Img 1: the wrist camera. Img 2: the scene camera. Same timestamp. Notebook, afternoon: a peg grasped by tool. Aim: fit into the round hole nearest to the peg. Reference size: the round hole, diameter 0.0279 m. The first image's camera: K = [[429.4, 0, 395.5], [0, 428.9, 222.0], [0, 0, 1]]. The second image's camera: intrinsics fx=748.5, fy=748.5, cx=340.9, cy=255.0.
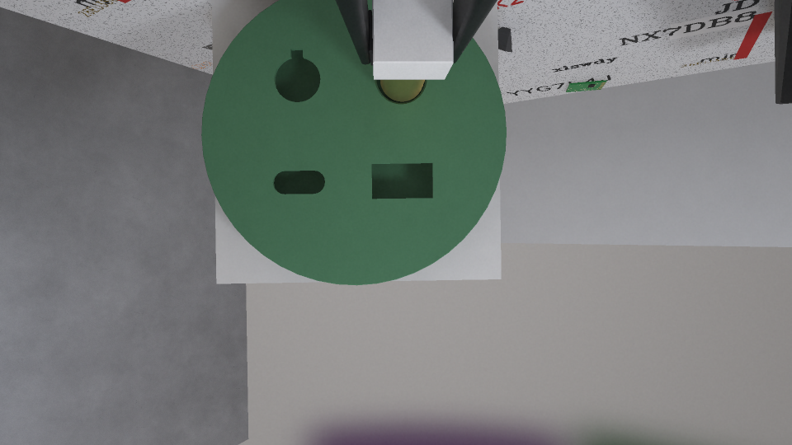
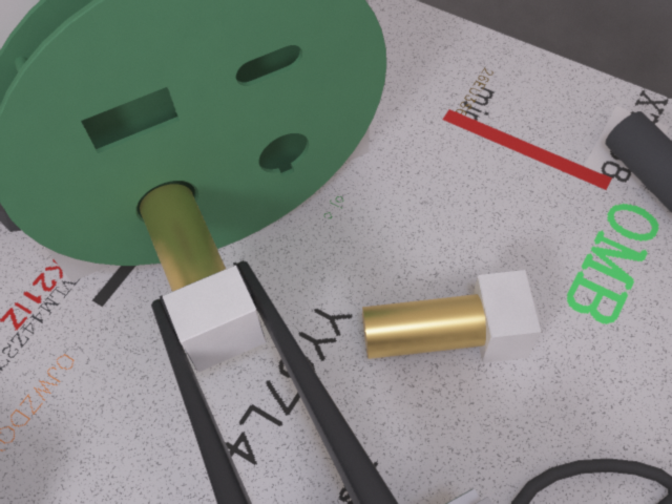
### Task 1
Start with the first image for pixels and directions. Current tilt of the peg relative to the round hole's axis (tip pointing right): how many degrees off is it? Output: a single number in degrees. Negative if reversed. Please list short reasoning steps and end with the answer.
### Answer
Tip at (401, 79)
50 mm back along its center line: (408, 47)
If it were straight, that would be at (404, 43)
The difference has a component of 3.9 px right
At about 2.22 px/mm, that's 3.9 / 2.22 = 1.8 mm
Its back end leans asin(1.8 / 50) = 2° that way, so its tip points left
=> -2
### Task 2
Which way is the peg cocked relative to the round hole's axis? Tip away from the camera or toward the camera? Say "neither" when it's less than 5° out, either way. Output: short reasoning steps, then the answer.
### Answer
Tip at (401, 79)
50 mm back along its center line: (408, 47)
If it were straight, that would be at (404, 43)
The difference has a component of 3.7 px toward the camera
At about 2.22 px/mm, that's 3.7 / 2.22 = 1.7 mm
Its back end leans asin(1.7 / 50) = 2° that way, so its tip points away from the camera
=> neither
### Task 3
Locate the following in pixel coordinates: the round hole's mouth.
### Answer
(400, 78)
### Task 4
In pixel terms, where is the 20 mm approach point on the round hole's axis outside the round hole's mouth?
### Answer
(401, 65)
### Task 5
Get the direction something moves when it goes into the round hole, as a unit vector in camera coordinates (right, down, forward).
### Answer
[-0.01, 0.00, 1.00]
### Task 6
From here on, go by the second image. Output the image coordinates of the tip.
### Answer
(166, 203)
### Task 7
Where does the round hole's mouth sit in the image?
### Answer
(167, 203)
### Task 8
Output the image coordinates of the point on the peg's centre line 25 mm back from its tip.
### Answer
(184, 244)
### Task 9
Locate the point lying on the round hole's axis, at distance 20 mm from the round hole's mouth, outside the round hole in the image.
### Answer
(183, 236)
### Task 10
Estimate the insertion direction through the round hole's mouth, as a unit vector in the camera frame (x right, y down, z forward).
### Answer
[-0.45, -0.77, 0.45]
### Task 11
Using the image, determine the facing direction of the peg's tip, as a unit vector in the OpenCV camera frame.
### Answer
[-0.42, -0.76, 0.48]
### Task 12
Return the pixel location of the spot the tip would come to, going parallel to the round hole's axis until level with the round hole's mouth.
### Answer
(166, 201)
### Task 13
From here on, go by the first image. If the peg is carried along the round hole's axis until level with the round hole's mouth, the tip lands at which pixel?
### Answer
(401, 80)
